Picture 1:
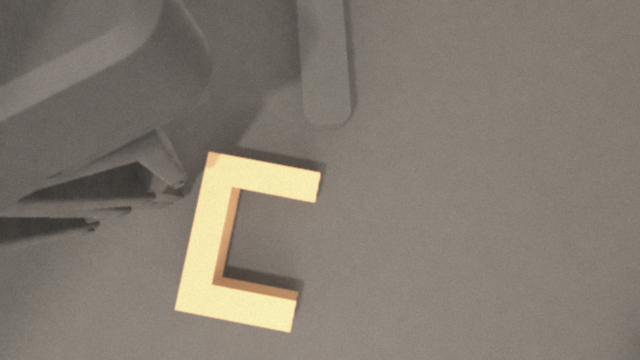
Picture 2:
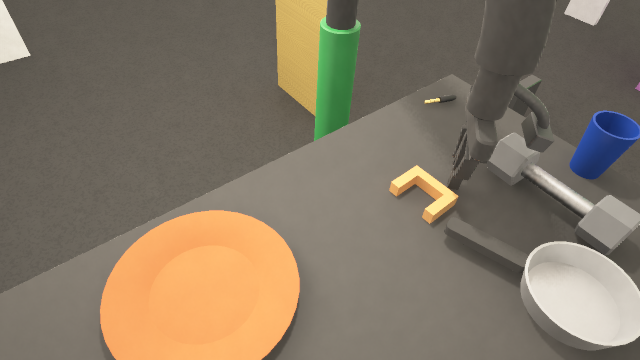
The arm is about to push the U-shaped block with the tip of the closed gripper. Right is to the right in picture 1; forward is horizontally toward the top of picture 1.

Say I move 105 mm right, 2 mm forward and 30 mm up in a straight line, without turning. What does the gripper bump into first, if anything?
The U-shaped block
